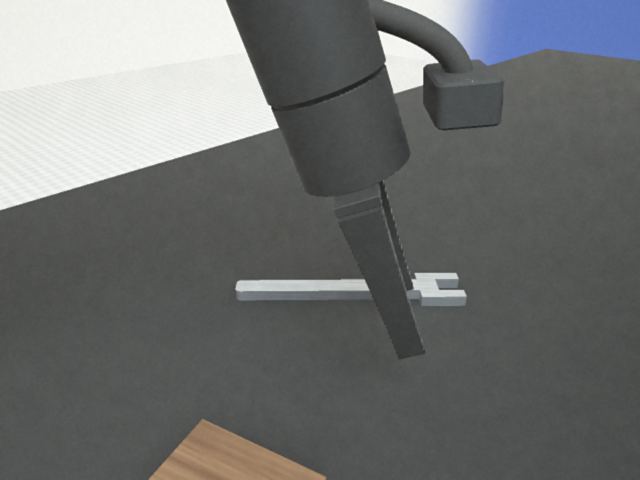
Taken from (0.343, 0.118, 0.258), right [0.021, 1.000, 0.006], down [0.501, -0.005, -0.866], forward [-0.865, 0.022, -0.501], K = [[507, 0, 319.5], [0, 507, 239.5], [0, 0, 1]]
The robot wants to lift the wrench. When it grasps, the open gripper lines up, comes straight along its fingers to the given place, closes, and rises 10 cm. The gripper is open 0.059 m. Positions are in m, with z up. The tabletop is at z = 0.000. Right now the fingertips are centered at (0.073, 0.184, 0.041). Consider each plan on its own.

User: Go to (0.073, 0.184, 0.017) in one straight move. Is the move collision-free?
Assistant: Yes

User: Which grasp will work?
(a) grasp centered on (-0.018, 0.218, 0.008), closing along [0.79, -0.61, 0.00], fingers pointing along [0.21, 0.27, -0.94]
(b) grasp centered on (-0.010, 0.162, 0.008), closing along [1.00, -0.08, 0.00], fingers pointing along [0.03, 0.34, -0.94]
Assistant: (b)

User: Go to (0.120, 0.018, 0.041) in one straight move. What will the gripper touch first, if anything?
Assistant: Nothing
